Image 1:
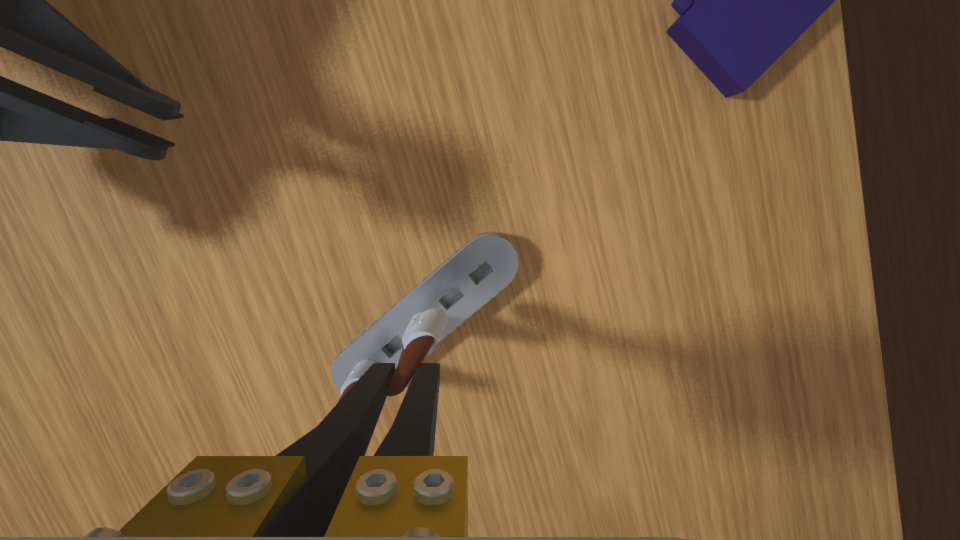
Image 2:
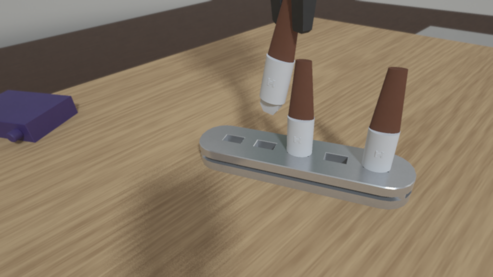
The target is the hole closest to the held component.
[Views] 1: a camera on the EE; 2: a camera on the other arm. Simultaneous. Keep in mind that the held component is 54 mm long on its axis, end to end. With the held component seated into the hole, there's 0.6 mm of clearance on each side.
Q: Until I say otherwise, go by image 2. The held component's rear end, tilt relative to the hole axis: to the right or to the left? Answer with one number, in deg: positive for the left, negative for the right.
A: -10.6

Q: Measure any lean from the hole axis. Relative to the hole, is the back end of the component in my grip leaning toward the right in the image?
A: Yes

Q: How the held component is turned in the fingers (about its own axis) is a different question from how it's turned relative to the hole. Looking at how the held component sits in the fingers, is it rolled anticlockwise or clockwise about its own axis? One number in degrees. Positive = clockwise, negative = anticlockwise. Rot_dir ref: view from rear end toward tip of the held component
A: -32.1

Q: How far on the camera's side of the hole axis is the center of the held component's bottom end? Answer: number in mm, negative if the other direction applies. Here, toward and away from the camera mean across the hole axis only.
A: 3.5

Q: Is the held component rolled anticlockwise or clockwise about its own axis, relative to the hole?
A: Clockwise

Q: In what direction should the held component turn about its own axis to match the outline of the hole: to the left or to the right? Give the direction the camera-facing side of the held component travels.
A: Right

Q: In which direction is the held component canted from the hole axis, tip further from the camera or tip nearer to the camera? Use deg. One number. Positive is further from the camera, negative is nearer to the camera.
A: 2.9

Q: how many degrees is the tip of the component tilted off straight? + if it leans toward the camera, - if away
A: -2.9°

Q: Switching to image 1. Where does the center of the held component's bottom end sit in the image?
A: (437, 312)

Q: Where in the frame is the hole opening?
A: (451, 298)

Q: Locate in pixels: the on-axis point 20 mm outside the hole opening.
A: (447, 311)

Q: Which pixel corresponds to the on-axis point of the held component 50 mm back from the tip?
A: (399, 382)

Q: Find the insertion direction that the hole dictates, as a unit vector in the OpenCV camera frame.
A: [0.00, -0.19, 0.98]

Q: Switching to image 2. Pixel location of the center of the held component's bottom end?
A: (269, 112)

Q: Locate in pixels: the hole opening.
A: (265, 144)

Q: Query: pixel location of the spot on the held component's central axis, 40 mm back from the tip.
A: (287, 26)

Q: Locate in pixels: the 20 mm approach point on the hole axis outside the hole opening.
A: (264, 110)

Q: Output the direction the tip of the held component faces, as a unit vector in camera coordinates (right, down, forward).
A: [-0.13, 0.79, 0.60]

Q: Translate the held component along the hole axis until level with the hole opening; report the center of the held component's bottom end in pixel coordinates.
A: (269, 148)

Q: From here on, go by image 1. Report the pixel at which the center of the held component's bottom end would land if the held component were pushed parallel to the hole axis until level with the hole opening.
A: (441, 299)

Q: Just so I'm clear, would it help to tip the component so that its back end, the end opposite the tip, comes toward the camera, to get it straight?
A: Yes

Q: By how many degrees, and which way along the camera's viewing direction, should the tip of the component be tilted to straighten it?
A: 9.7° away from the camera

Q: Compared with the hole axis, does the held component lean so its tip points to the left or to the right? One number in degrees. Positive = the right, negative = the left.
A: 5.2
